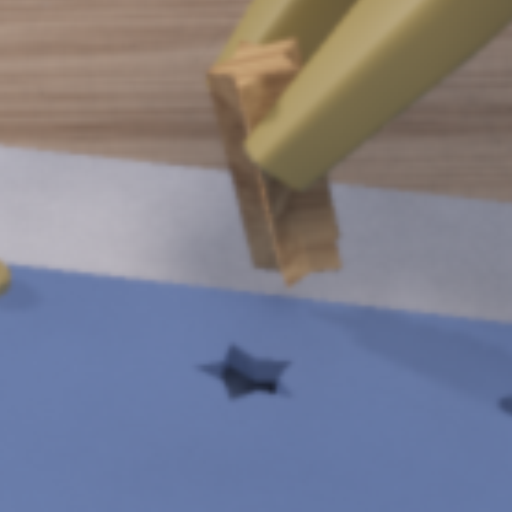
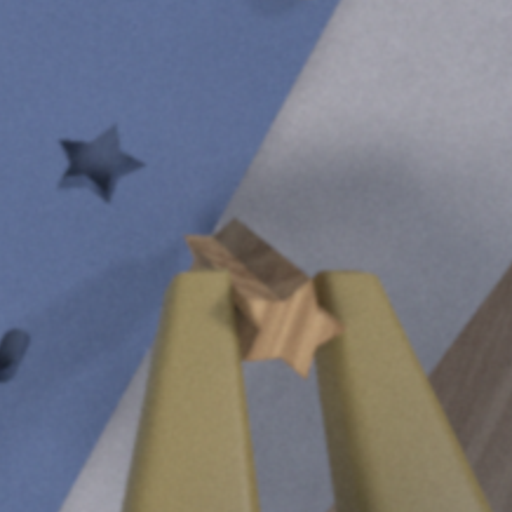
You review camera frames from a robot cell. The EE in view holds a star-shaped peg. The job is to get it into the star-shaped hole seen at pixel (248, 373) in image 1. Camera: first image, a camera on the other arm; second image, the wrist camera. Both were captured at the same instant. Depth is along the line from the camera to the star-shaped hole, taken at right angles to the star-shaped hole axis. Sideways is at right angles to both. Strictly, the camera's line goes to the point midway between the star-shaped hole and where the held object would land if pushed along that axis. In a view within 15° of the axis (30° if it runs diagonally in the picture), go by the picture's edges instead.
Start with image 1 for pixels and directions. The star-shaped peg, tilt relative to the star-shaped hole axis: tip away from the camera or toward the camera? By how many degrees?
7° away

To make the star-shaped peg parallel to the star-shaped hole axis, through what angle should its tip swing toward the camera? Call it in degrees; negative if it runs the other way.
7

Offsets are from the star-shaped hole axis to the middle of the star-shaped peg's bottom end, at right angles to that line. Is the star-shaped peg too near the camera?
No

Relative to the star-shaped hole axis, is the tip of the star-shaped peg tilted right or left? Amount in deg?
19° right

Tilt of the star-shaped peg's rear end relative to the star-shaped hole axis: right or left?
Left

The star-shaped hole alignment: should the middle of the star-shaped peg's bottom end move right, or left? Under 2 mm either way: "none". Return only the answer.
Left

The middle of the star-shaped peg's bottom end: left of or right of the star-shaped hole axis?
Right
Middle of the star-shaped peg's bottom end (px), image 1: [302, 261]
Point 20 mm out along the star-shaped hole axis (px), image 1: [277, 216]
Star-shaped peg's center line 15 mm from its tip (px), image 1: [277, 152]
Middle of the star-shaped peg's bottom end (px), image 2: [218, 258]
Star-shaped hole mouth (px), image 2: [97, 164]
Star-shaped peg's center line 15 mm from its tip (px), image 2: [255, 295]
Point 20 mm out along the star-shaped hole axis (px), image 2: [117, 260]
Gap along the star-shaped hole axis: 4.7 mm
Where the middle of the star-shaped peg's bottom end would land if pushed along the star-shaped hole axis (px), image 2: [211, 237]
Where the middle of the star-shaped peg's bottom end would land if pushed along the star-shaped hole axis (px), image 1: [295, 295]

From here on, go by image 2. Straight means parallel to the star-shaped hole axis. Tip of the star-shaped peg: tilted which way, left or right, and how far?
8° to the left

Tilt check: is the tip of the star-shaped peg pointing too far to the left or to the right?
left

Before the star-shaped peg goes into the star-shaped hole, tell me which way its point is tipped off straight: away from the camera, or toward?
Away
